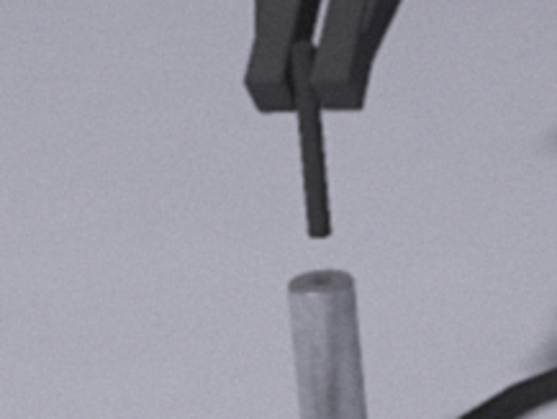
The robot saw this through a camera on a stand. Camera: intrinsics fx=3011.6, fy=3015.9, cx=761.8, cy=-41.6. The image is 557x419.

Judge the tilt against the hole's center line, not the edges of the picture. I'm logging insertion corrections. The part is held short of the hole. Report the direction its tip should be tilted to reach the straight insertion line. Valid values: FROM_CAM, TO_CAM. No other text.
TO_CAM
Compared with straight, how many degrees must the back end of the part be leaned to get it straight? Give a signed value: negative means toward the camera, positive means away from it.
+5°
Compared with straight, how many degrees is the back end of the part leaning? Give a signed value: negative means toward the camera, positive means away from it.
-5°
